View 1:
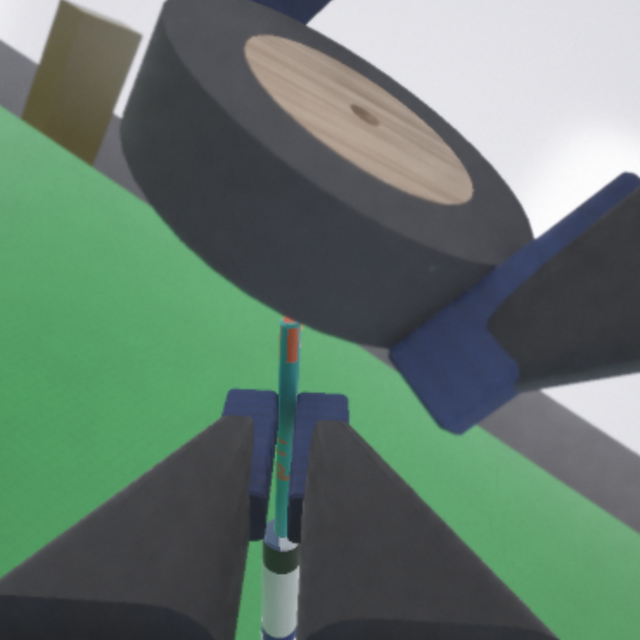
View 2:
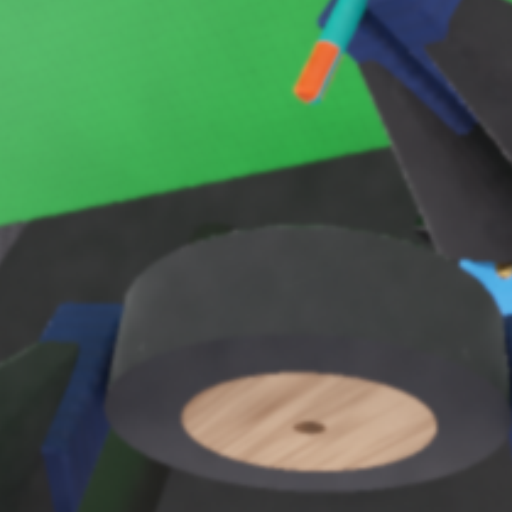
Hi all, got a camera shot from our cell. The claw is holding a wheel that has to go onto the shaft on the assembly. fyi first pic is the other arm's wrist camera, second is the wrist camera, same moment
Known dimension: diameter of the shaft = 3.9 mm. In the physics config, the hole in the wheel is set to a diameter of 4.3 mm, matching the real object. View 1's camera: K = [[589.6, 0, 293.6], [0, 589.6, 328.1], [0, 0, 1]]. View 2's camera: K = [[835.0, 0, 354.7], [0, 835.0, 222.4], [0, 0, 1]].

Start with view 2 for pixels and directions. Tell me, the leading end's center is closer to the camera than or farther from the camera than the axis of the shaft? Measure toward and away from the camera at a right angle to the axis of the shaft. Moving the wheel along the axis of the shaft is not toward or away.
Farther
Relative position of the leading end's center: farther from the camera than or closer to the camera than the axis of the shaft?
Farther
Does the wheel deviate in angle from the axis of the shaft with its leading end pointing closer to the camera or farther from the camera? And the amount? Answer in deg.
23° farther
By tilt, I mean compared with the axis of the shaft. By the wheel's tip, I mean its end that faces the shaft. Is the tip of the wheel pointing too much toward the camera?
No
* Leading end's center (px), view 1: [306, 206]
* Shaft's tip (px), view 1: [291, 320]
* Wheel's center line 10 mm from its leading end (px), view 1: [346, 143]
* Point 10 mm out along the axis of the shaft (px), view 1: [292, 271]
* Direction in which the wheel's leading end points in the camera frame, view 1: [-0.49, 0.65, 0.58]
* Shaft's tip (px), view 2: [306, 98]
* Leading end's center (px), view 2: [314, 329]
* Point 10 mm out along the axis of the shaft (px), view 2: [276, 160]
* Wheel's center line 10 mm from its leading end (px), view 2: [311, 398]
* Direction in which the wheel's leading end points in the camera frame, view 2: [0.02, -0.82, 0.58]
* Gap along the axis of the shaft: 2.79 cm
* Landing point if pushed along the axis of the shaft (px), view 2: [392, 152]
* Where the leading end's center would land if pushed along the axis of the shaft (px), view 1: [297, 372]
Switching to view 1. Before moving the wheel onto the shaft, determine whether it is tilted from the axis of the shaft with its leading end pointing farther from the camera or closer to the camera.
Farther
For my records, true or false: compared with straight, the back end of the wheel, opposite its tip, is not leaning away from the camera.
True
